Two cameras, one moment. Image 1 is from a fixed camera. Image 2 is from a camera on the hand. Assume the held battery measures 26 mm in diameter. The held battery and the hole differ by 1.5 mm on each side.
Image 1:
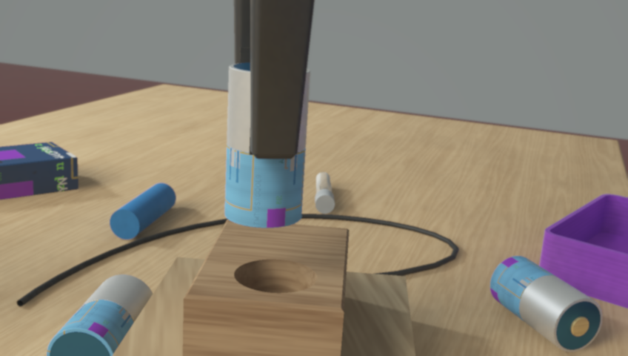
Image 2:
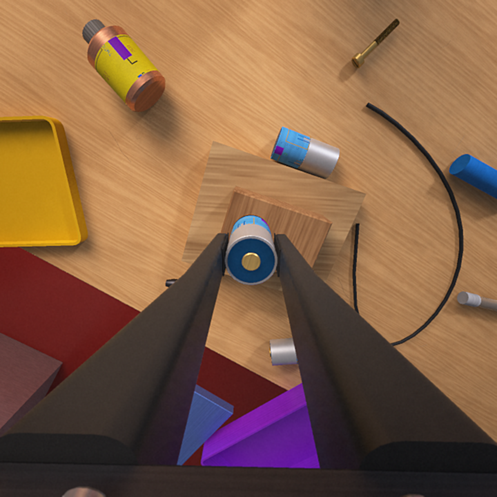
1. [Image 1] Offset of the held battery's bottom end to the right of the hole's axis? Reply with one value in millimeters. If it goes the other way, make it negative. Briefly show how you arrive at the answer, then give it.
Leading end at (263, 215), hole at (275, 275)
Gap along the axis ≈ 21.9 mm
Pushed straight in, it lands at (260, 275)
Its miss has a component of 15.2 px to the left
Scale that way ≈ 2.89 px/mm
Offset = 15.2 / 2.89 = 5.3 mm
Answer: -5.3
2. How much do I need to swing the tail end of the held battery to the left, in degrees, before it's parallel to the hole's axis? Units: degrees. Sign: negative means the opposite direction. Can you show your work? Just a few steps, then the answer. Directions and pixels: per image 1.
Leading end at (263, 215)
10 mm back along its center line: (264, 187)
If it were straight, that would be at (264, 187)
The difference has a component of 0.0 px to the left
At about 3.0 px/mm, that's 0.0 / 3.0 = 0.0 mm
Its tail end leans asin(0.0 / 10) = 0° that way
Answer: 0
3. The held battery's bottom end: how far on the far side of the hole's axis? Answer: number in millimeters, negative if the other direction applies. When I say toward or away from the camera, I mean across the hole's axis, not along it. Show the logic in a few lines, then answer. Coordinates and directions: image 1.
Image 1: leading end at (263, 215), hole at (275, 275)
Image 2: leading end at (251, 234), hole at (250, 233)
Let g be the gap along the axis, d the offset away from image 1's camera, and s the offset to the right in image 1
s ≈ -5.3 mm
In image 1 it looks 19.7 mm out along the axis: 0.92 g + 0.4 d = 19.7
In image 2 it looks 0.1 mm across the axis (right is positive): 0.98 d - 0.19 s = 0.1
Solving: g = 21.8 mm, d = -0.9 mm
Answer: -0.9
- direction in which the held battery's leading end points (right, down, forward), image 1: [-0.06, 0.96, 0.27]
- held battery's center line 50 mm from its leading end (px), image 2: (251, 261)
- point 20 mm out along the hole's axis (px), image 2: (250, 241)
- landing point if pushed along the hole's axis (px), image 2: (251, 226)
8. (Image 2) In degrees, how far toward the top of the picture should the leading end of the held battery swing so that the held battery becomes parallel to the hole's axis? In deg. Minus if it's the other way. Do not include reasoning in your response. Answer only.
0
